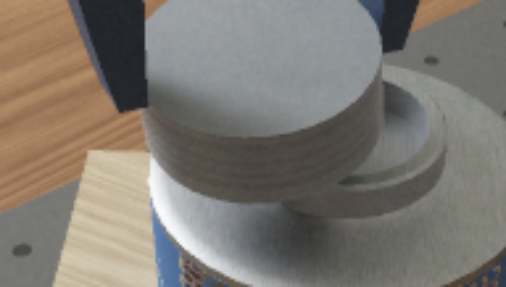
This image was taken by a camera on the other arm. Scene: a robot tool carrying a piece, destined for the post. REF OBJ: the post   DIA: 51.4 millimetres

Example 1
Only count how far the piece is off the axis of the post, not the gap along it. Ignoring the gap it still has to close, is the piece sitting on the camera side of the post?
Yes
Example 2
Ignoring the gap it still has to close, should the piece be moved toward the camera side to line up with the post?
No
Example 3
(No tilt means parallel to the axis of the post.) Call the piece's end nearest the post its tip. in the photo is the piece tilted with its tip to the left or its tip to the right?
right
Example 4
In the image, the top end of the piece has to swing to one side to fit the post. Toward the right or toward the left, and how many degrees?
Toward the right, 4°
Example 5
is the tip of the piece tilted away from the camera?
yes
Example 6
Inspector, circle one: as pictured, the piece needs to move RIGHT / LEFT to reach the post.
Right
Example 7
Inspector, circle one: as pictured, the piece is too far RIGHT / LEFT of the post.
Left
